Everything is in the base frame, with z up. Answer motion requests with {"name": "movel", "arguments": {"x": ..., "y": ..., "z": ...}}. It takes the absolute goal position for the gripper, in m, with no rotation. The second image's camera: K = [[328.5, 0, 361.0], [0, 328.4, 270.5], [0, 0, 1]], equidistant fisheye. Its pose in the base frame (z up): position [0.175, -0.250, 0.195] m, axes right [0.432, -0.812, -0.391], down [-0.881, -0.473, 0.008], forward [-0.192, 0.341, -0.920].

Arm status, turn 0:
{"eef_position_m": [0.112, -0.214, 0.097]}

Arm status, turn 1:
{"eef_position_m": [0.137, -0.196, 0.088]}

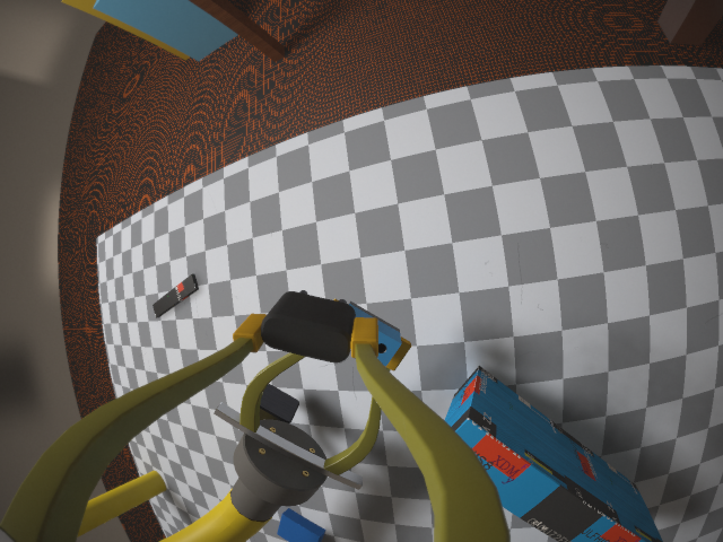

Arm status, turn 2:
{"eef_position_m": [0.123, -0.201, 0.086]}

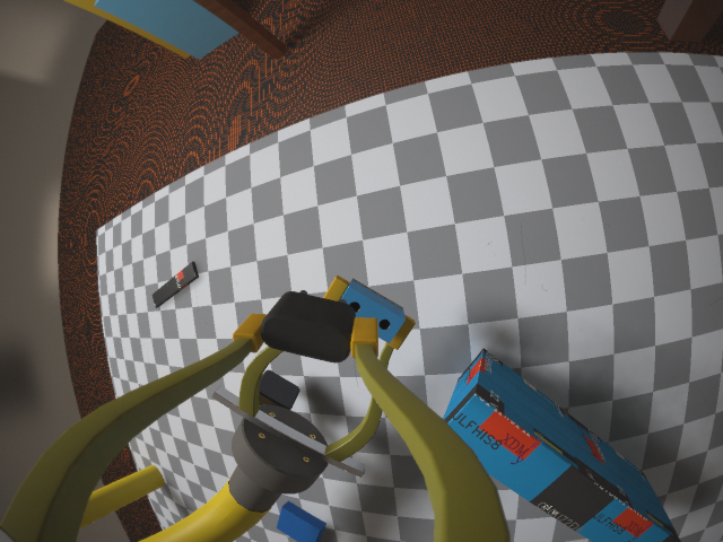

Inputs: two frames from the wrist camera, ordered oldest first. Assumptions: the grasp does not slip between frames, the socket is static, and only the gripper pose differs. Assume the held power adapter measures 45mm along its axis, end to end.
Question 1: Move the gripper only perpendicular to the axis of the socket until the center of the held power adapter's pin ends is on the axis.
{"name": "movel", "arguments": {"x": 0.119, "y": -0.225, "z": 0.077}}
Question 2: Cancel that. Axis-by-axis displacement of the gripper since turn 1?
[-0.014, -0.005, -0.002]
